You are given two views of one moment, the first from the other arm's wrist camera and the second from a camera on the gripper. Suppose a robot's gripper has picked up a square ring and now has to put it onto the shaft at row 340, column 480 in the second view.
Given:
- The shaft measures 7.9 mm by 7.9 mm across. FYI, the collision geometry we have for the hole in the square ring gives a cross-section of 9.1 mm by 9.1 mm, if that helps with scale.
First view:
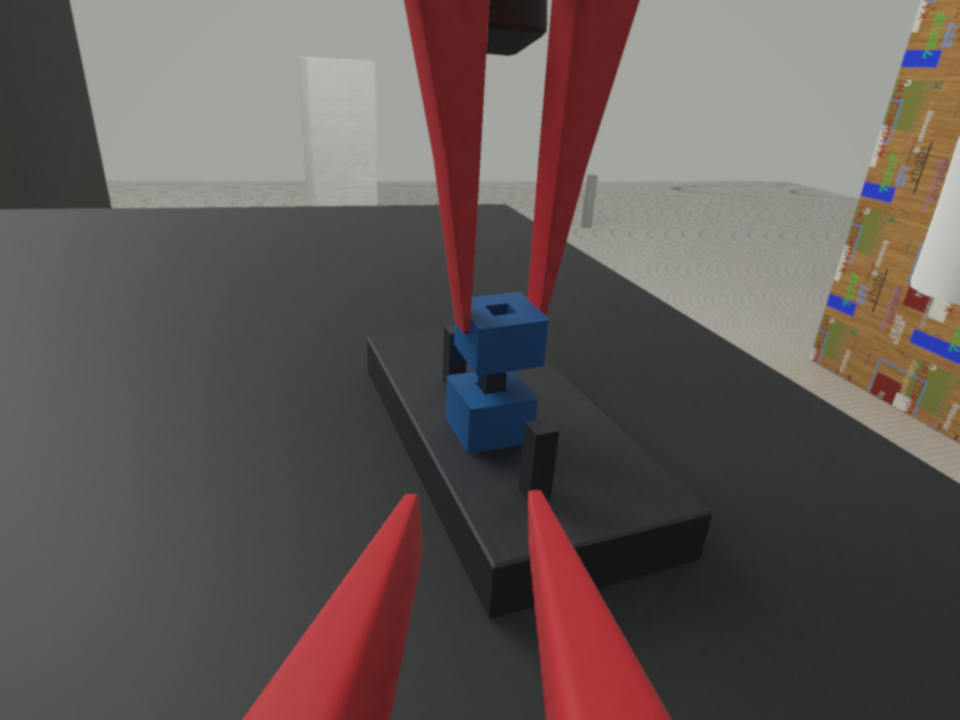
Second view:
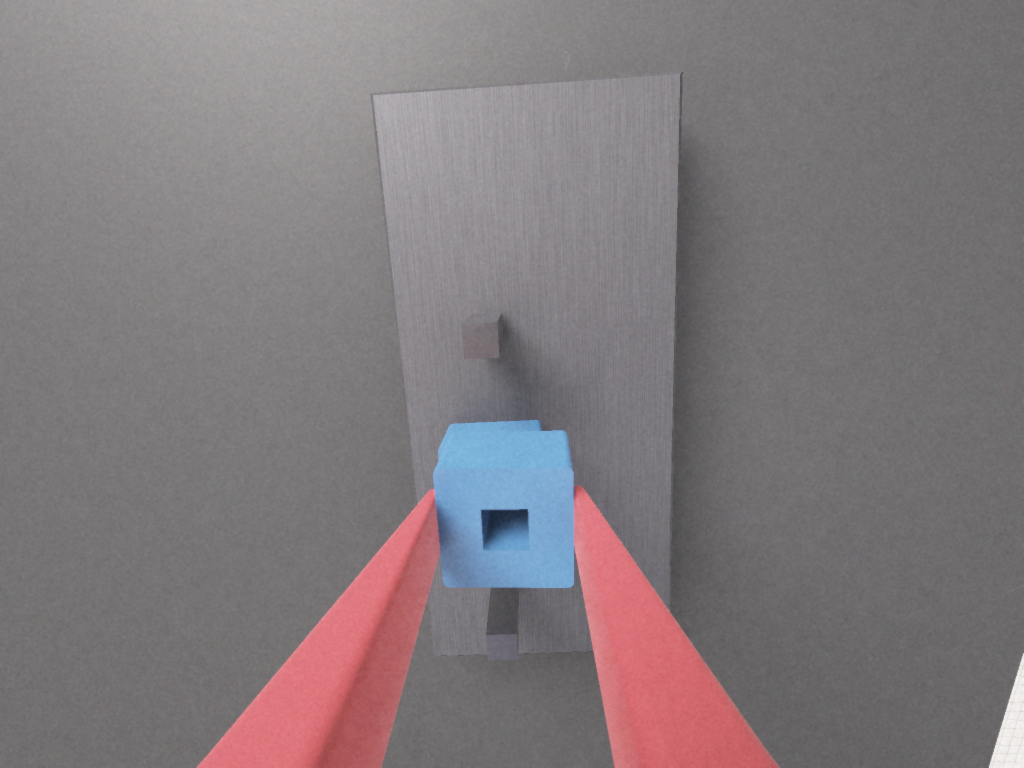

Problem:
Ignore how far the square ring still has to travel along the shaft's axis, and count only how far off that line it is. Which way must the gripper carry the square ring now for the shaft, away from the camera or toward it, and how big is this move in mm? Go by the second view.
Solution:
Toward the camera, 31.1 mm.

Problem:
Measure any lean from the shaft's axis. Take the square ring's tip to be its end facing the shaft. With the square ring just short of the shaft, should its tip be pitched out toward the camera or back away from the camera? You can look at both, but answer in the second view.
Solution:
Back away from the camera

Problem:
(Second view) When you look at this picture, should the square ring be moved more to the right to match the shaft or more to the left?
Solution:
left

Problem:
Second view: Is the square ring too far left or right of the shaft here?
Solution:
right
